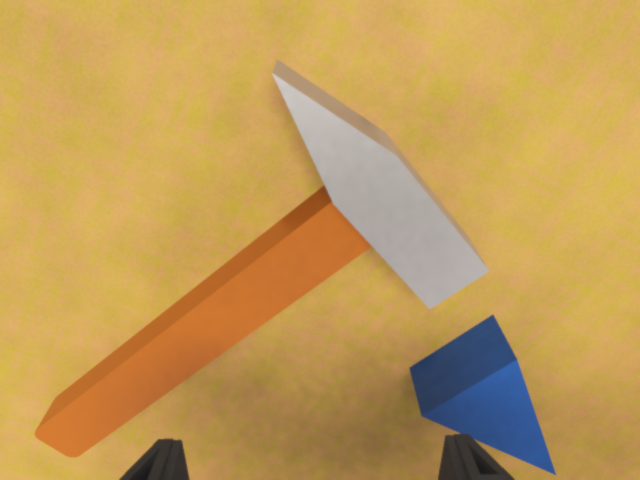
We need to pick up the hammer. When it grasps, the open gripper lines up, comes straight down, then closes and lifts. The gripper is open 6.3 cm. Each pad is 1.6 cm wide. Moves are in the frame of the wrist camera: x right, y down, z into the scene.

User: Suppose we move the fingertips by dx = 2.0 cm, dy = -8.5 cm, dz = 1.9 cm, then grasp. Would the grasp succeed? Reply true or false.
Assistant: true

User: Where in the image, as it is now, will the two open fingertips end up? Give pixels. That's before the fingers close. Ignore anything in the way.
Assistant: [275, 134] and [496, 132]

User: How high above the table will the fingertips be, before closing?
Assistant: 1.2 cm

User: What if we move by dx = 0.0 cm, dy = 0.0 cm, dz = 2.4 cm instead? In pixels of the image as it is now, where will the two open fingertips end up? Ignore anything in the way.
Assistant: [208, 425] and [421, 421]

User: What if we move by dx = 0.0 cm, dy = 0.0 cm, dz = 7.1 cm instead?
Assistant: [235, 379] and [396, 377]

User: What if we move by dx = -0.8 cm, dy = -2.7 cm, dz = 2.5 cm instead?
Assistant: [180, 334] and [392, 331]

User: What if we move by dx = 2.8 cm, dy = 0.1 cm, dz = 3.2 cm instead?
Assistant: [302, 416] and [503, 413]

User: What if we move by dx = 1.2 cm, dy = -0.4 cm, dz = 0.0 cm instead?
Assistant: [236, 445] and [490, 440]

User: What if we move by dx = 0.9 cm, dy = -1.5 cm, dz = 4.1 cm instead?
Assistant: [247, 360] and [438, 357]
